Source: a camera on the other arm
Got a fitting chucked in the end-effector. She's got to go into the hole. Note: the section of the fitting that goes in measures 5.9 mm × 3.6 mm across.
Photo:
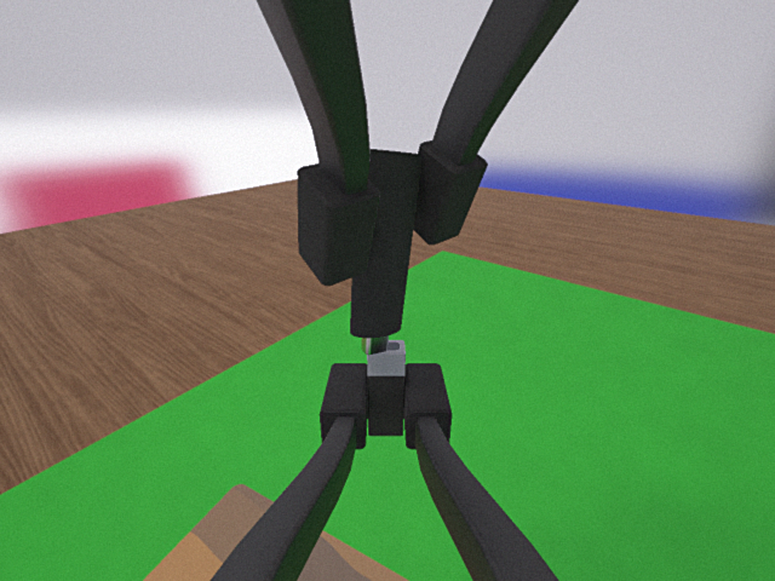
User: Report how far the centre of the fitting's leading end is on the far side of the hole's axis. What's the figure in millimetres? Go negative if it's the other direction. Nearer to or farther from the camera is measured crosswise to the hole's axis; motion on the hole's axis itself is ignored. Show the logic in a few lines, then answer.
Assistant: Tip at [374, 349], hole at [386, 346]
Gap along the axis ≈ 0.4 mm
Pushed straight in, it lands at [374, 351]
Its miss has a component of 5.1 px to the near side
Scale that way ≈ 2.14 px/mm
Offset = 5.1 / 2.14 = 2.4 mm
Final answer: -2.4

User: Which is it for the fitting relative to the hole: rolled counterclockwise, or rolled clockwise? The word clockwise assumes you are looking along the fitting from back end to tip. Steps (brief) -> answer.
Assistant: Across its tip, its midline runs from [363, 352] to [385, 347]
Matched to the hole, that would run from [361, 348] to [387, 350]
So it's rolled about 31° counterclockwise
Final answer: Counterclockwise

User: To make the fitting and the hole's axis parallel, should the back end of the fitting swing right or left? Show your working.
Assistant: Tip at [374, 349]
30 mm back along its center line: [385, 216]
If it were straight, that would be at [373, 216]
The difference has a component of 11.8 px right
At about 5.04 px/mm, that's 11.8 / 5.04 = 2.3 mm
Its back end leans asin(2.3 / 30) = 4° that way, so its tip points left
Final answer: Left
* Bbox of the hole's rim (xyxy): [373, 342, 399, 350]
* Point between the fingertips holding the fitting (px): [385, 242]
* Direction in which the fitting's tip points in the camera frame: [-0.09, 0.94, 0.34]
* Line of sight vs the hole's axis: 61 degrees
